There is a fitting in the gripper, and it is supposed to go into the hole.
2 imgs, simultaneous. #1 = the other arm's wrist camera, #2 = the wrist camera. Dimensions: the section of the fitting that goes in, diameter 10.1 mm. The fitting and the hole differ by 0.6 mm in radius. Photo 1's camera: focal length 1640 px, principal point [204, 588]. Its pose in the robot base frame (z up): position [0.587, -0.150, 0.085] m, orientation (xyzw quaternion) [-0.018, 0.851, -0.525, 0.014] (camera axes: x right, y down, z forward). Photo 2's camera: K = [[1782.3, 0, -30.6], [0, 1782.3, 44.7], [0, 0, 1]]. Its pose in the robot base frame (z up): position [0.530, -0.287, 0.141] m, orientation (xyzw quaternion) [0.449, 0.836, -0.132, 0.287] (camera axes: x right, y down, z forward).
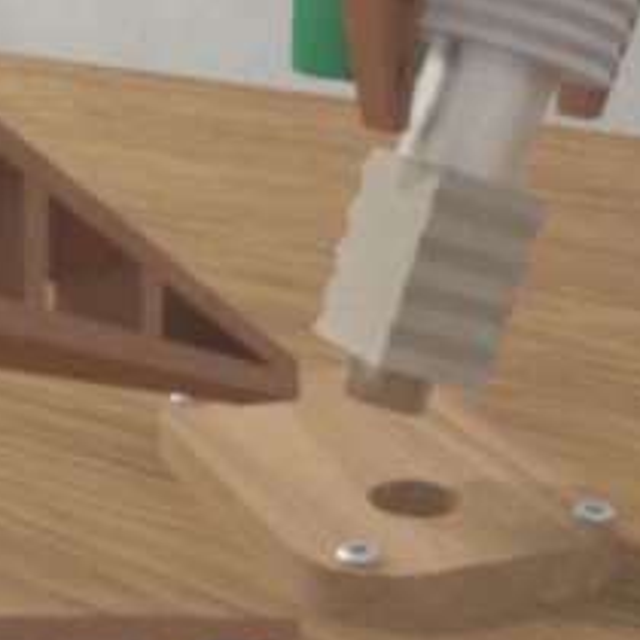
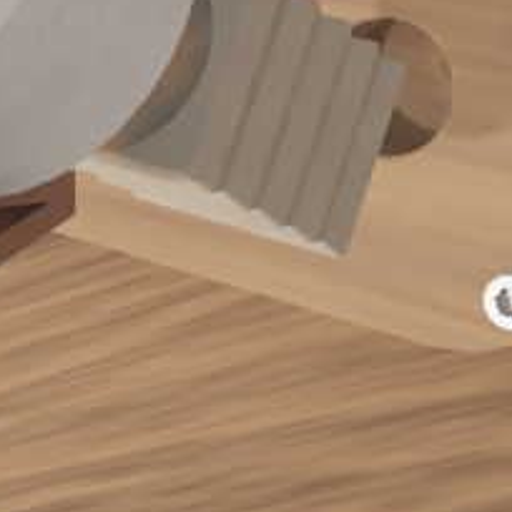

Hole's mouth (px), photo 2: [384, 87]
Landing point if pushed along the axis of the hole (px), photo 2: [362, 136]
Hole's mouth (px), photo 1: [415, 497]
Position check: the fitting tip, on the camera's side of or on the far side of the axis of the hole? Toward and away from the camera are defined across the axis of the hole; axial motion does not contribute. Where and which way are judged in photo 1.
Camera's side
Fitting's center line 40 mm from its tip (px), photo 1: [496, 56]
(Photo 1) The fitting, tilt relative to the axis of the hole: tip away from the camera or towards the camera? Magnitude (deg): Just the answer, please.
Towards, 12°
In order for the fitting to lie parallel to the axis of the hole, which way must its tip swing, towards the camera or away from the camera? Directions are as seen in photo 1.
Away
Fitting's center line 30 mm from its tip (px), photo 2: [89, 29]
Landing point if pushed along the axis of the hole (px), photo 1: [378, 499]
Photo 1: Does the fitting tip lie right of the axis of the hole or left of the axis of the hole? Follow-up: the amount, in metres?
Left, 0.0044 m
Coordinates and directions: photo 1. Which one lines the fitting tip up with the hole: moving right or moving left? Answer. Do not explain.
Right
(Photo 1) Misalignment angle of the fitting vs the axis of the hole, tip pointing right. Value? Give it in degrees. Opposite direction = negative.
-15
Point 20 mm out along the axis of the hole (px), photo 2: [269, 103]
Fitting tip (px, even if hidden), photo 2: [294, 149]
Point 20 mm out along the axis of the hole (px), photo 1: [424, 336]
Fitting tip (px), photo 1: [382, 403]
